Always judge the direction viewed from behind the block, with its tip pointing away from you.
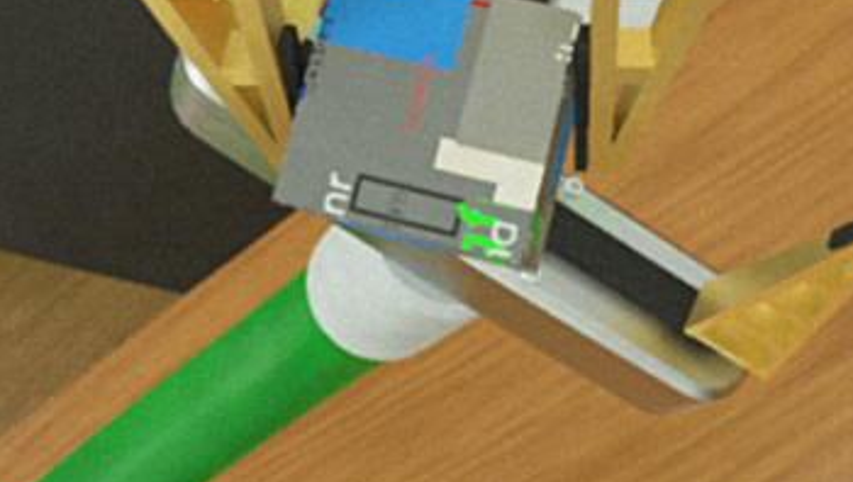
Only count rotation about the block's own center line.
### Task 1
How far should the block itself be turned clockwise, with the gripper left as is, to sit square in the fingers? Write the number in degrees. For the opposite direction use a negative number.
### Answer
-14
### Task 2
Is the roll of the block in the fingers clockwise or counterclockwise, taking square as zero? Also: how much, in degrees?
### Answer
14 deg clockwise
